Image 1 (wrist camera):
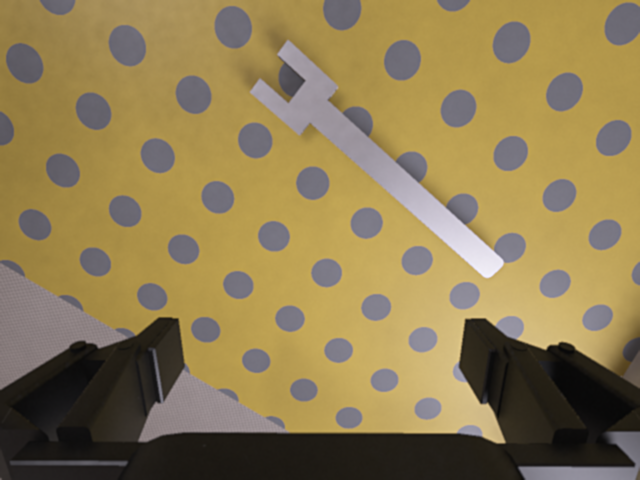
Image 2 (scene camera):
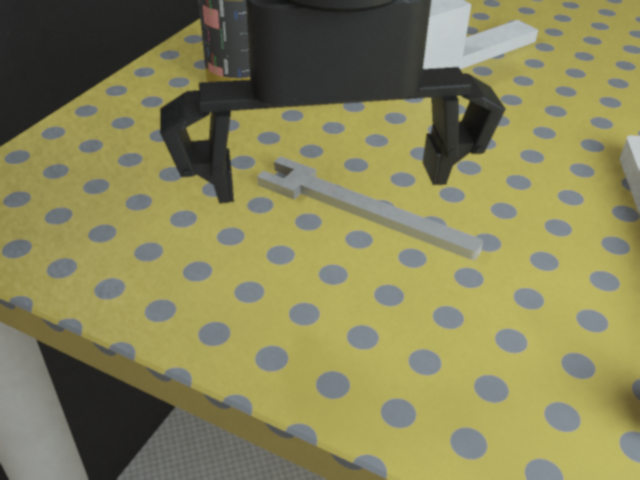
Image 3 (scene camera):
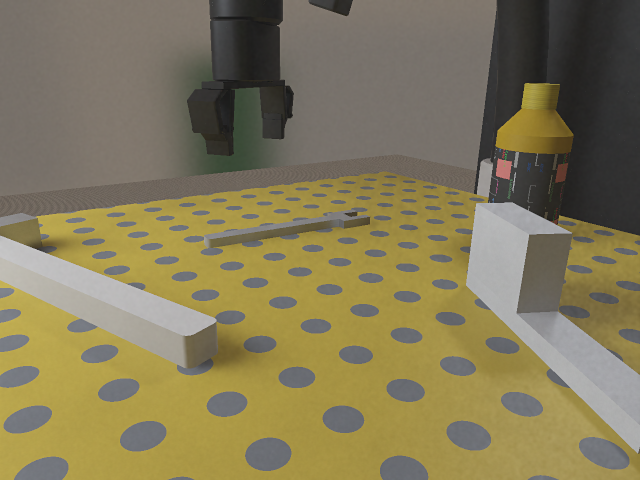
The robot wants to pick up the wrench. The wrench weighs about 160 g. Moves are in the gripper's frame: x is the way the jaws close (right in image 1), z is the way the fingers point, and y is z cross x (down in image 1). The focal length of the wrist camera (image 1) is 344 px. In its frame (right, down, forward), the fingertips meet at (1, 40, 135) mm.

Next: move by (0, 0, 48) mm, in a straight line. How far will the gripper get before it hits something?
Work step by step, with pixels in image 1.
Path of the gripper's tip: (321, 342) to (321, 290)
Height above the table: 72 mm to 23 mm
Nothing is in the way.
Answer: All the way

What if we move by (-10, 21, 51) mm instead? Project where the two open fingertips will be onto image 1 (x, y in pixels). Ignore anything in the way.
(204, 323) and (402, 323)

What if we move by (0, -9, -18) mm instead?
(159, 348) and (484, 349)

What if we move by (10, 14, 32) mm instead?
(232, 329) and (453, 330)

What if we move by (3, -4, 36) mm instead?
(216, 294) and (440, 294)
